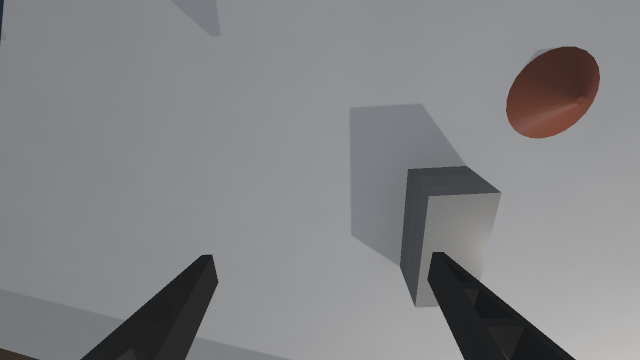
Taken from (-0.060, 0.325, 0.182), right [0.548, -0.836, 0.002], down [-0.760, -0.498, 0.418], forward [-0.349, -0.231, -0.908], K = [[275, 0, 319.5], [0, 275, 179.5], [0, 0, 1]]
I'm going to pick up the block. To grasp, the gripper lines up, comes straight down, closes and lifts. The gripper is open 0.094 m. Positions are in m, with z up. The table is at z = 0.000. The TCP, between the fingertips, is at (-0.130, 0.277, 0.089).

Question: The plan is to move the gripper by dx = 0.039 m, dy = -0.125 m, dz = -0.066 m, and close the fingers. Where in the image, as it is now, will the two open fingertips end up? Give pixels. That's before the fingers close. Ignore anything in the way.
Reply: (432, 241) and (565, 239)

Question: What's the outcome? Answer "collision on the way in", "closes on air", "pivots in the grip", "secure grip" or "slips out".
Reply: collision on the way in
